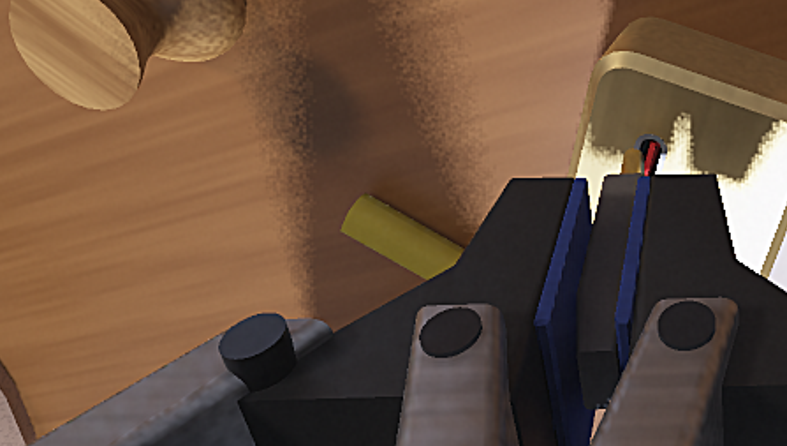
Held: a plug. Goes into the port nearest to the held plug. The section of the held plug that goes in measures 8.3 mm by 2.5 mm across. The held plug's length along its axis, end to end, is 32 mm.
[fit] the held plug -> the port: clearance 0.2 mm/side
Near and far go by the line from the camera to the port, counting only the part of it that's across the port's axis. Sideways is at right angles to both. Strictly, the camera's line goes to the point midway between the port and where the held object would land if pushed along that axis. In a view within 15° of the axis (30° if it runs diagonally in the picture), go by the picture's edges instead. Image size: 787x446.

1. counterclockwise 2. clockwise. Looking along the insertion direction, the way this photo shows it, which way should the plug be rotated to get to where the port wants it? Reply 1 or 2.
2

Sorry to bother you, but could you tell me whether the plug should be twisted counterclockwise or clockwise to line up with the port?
Clockwise

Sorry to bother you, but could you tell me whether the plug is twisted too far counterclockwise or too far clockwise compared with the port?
Counterclockwise

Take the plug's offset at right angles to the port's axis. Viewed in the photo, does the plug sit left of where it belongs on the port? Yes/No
Yes

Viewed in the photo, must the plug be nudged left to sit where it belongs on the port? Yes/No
No

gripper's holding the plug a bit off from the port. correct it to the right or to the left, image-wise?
to the right

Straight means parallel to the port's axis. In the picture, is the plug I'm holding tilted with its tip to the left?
Yes
